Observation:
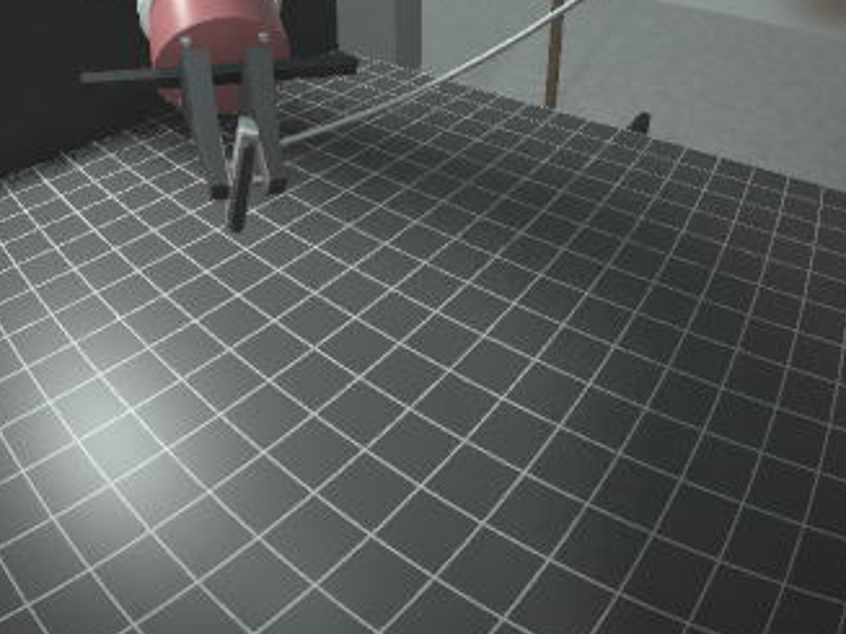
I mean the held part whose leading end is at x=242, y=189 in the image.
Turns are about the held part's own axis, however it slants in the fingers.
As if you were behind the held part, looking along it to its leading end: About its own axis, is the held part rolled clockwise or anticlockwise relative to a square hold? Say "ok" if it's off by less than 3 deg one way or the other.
anticlockwise

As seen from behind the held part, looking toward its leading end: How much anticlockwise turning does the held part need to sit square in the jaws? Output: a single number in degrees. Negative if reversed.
-13

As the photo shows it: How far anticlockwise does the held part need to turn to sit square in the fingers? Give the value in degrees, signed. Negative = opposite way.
13

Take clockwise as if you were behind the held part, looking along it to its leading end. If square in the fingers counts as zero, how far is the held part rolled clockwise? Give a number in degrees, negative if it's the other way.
-13
